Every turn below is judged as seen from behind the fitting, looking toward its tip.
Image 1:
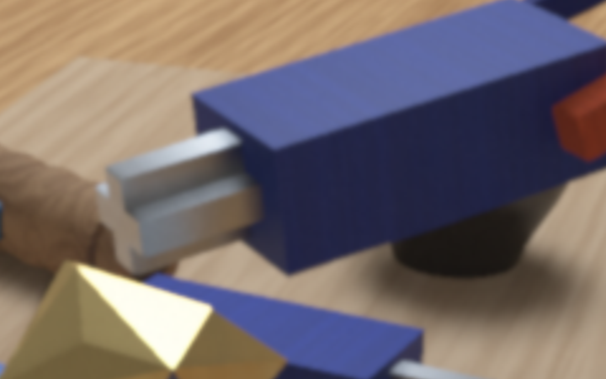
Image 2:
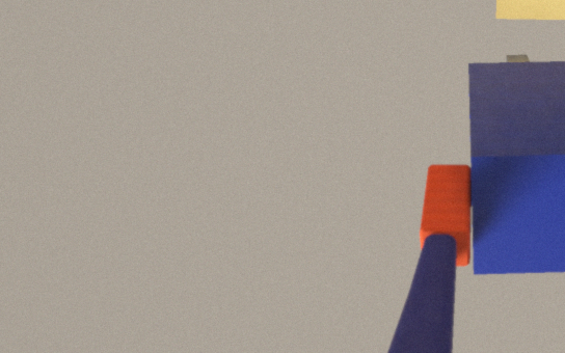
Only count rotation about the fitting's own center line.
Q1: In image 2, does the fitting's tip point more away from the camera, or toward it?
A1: Away
